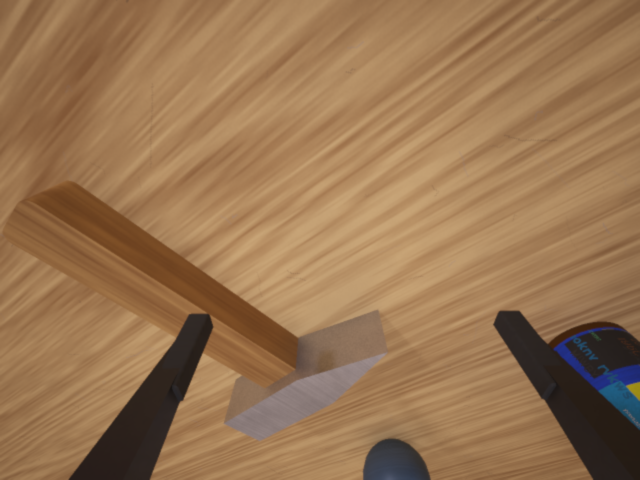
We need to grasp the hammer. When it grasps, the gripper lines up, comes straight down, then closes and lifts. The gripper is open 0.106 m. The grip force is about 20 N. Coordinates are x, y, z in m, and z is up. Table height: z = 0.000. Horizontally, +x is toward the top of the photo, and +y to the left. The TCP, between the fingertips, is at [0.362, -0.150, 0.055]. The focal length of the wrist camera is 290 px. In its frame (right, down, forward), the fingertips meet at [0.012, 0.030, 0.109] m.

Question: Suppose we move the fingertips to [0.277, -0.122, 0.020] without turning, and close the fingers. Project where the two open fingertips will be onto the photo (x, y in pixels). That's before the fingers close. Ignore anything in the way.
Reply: [212, 374] and [380, 373]

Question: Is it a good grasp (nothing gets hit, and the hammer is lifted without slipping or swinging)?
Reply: No.
